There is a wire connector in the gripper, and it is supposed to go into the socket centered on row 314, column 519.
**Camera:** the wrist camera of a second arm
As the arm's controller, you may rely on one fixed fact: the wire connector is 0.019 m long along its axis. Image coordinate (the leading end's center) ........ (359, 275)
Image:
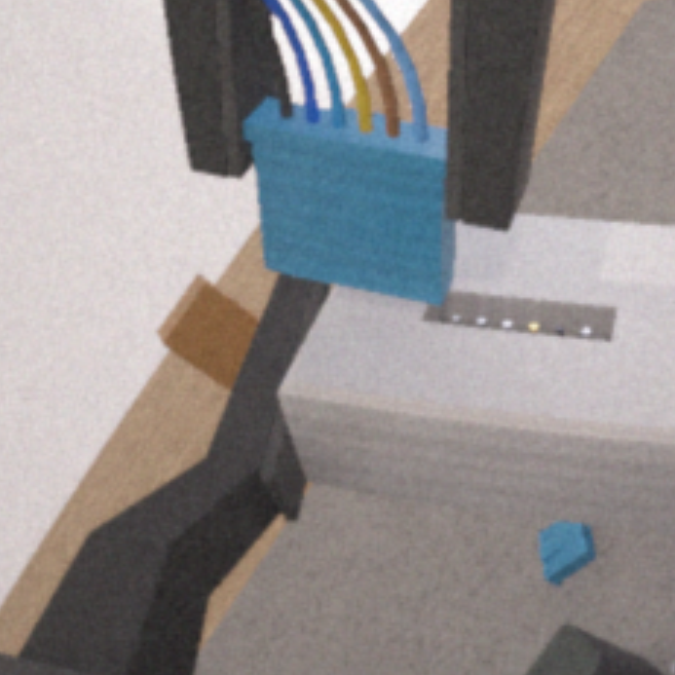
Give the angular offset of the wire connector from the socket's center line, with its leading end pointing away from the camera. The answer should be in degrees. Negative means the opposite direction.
-1
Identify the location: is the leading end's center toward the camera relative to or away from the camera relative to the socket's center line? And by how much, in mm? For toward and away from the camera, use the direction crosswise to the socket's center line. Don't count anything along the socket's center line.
5.5 mm away
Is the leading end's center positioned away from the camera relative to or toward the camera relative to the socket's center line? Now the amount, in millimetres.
5.5 mm away
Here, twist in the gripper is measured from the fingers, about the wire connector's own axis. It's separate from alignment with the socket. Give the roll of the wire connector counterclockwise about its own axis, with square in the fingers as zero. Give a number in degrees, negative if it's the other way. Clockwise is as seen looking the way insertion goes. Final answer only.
0
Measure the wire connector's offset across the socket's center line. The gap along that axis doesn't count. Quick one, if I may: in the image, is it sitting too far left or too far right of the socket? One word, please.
left
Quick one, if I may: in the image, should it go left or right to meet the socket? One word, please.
right
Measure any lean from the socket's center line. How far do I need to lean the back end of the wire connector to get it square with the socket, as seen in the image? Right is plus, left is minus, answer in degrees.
-6°
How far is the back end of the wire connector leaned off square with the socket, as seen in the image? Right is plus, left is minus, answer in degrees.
6°
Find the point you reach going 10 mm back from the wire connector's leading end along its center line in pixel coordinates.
(355, 201)
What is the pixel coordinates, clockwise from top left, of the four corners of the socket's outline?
(434, 288), (618, 306), (611, 341), (420, 321)
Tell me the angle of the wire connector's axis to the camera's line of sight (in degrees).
53
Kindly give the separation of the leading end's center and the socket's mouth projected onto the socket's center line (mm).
3.8
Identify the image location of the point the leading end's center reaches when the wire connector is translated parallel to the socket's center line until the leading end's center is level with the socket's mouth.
(363, 301)
